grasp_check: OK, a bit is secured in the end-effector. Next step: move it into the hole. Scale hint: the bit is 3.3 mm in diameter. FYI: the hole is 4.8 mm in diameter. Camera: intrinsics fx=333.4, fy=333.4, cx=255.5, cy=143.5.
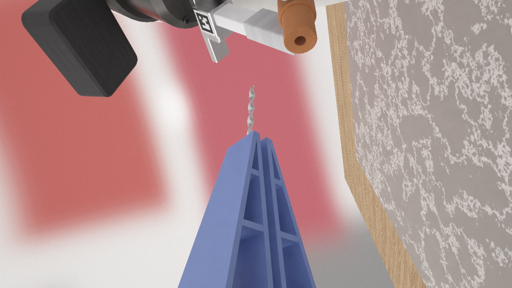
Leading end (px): x=252, y=87
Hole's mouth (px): x=300, y=41
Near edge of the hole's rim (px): x=300, y=36
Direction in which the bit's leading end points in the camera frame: [0.03, -0.81, 0.59]
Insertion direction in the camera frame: [-0.01, -0.82, 0.57]
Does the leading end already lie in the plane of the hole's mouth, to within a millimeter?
Yes
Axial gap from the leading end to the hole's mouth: 1 mm
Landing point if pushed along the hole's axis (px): x=252, y=86
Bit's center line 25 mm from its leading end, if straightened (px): x=252, y=127
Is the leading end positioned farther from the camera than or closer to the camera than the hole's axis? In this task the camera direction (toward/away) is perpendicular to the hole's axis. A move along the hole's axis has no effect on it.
Farther
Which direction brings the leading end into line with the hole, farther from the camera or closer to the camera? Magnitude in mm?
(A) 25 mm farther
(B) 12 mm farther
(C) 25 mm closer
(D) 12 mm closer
C
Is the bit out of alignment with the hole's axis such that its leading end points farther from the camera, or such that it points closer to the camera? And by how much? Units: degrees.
Farther, 1 deg
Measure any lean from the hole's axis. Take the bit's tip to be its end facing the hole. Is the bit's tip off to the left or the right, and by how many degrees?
The right, 2°
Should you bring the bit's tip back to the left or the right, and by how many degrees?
The left, 2°
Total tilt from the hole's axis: 2 deg
